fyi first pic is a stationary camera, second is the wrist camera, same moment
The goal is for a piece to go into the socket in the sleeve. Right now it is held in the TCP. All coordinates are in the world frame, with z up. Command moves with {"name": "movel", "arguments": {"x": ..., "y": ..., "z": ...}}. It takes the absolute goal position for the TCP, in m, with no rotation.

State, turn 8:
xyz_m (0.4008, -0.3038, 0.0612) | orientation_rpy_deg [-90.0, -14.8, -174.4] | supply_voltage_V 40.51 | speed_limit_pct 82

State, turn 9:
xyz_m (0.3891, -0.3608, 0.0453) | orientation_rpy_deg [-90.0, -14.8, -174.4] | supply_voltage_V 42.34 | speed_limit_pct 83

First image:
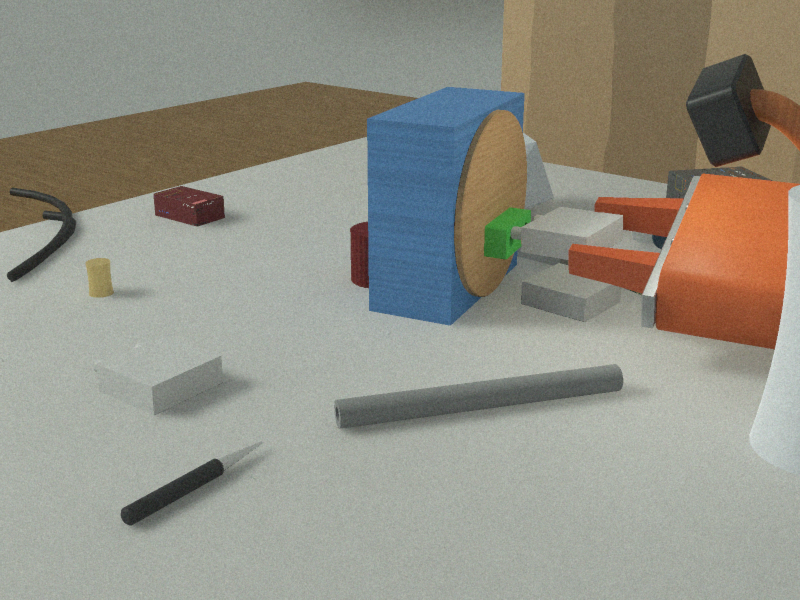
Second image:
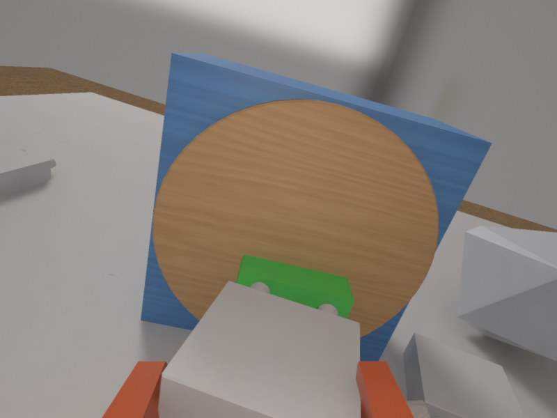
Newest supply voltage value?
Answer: 42.34 V

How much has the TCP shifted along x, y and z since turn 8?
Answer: (-0.0117, -0.0570, -0.0159)

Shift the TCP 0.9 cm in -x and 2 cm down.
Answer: {"name": "movel", "arguments": {"x": 0.3801, "y": -0.3608, "z": 0.0253}}
